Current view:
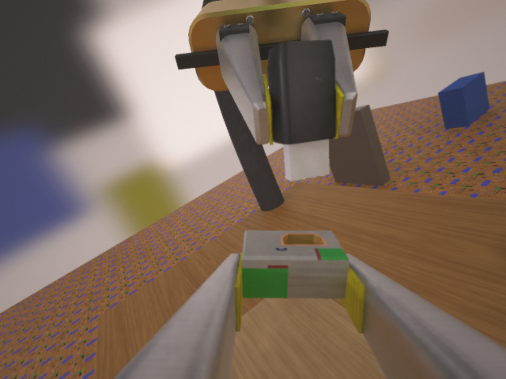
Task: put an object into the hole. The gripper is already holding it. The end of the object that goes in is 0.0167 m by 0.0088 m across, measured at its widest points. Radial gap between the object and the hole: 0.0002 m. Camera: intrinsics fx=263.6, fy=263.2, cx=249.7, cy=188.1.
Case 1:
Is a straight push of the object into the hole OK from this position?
No. Swing the object's back end 5° to the right, pivoting on its leading end. Roll it 19° clockwise, as seen from its back end. Then slide it straight in.
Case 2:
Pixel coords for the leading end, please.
x=305, y=176
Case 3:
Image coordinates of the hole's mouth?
x=302, y=239
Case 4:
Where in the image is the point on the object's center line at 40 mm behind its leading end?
x=300, y=70
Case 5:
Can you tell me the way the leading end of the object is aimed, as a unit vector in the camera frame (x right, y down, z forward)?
[0.10, 0.96, 0.28]
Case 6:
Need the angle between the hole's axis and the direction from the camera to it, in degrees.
62°
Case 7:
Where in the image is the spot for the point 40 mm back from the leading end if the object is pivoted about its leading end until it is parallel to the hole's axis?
x=310, y=69
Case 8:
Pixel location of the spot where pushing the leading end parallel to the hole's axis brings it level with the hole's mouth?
x=301, y=239
